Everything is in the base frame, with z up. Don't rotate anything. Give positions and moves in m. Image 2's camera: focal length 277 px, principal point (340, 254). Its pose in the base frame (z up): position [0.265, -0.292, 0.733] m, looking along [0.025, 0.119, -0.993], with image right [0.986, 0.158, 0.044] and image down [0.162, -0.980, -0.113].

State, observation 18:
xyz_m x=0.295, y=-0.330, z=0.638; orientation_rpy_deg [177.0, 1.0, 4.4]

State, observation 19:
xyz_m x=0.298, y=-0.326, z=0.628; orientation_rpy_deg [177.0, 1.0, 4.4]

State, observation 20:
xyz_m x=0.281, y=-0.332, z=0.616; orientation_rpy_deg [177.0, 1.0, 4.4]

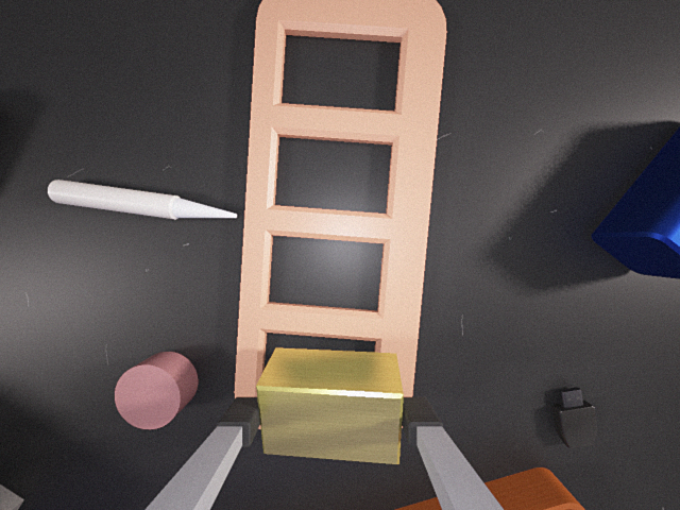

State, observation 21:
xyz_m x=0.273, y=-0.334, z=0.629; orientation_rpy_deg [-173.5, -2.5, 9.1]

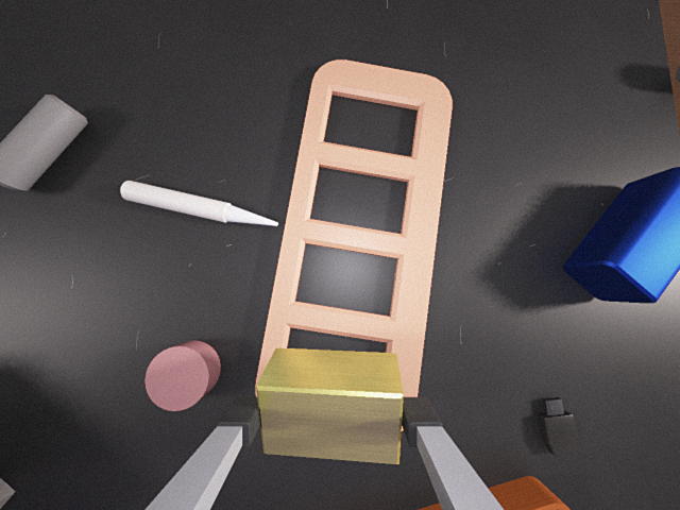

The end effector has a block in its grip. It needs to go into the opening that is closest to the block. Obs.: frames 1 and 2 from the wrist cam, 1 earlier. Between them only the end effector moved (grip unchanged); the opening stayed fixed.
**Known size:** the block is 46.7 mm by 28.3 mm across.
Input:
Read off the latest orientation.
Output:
[-173.5, -2.5, 9.1]
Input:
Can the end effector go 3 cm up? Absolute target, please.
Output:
x=0.273, y=-0.334, z=0.659
